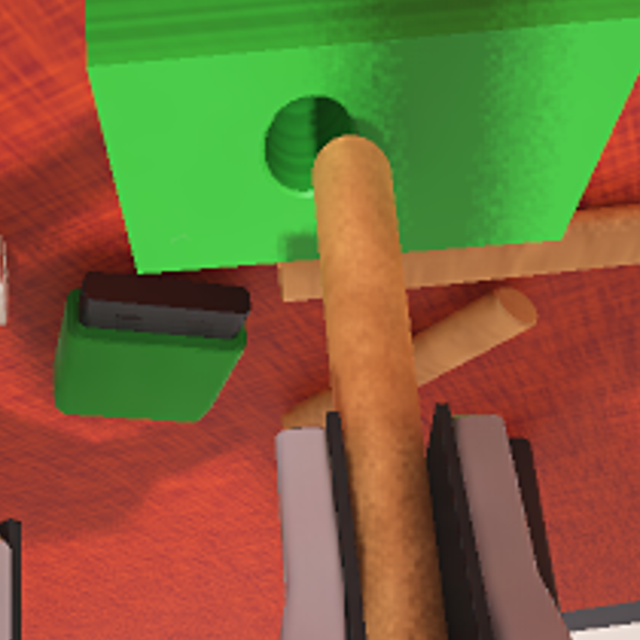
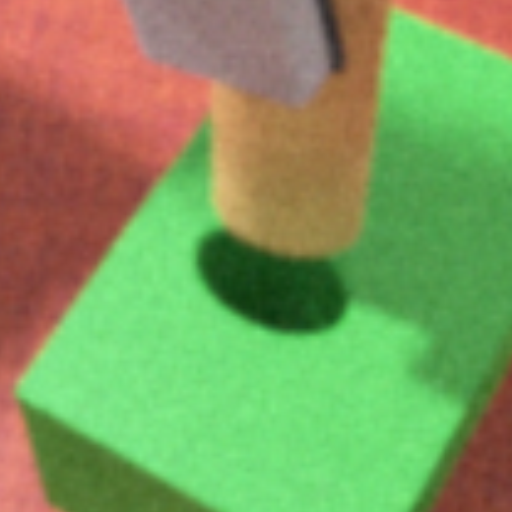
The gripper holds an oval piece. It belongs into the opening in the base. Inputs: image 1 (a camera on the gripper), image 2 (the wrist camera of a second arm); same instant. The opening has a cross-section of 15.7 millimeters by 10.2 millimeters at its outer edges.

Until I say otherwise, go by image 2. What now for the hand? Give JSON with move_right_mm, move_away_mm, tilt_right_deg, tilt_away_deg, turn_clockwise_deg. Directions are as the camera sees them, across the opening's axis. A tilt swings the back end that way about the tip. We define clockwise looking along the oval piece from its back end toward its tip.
{"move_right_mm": -1.0, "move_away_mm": -4.3, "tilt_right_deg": 1, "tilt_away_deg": 0, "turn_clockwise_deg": 13}
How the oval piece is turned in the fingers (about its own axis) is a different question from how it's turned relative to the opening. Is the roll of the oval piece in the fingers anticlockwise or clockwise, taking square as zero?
Anticlockwise
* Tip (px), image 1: (351, 175)
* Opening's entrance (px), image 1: (309, 150)
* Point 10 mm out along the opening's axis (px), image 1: (316, 226)
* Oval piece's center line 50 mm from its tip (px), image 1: (398, 613)
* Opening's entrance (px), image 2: (272, 277)
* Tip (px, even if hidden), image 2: (287, 215)
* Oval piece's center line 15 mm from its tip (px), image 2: (292, 131)
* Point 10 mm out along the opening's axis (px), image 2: (276, 227)
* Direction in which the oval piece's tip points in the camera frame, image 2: [0.09, 0.50, 0.86]
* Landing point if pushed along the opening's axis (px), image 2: (285, 238)
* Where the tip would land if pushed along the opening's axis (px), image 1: (348, 141)
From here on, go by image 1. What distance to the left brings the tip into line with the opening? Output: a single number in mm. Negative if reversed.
4
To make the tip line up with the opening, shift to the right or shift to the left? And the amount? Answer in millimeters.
Left, 4 mm
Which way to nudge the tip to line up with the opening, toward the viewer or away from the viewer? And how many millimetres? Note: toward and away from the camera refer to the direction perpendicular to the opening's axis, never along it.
0 mm
